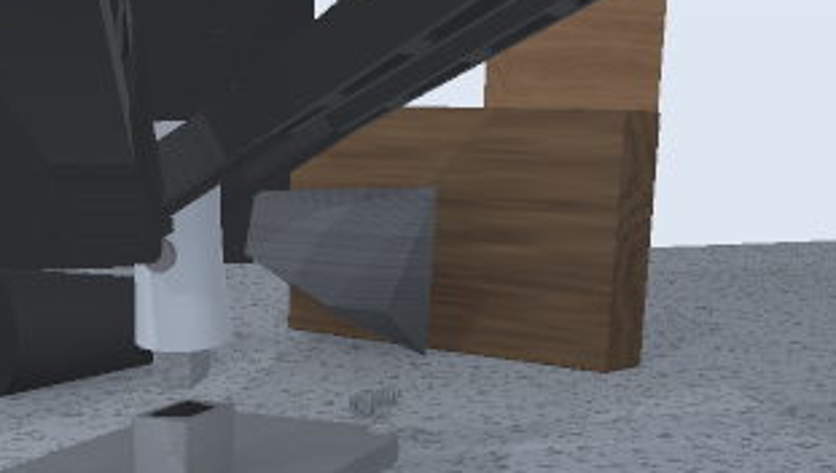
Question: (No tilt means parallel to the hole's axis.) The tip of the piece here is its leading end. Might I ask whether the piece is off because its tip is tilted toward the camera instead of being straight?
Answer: No
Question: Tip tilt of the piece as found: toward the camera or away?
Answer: As found, the tip is tilted 8° away from the camera.
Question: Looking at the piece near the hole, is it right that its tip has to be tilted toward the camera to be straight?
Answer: Yes
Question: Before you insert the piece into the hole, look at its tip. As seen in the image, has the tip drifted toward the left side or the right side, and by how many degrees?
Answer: The right side, 4 degrees
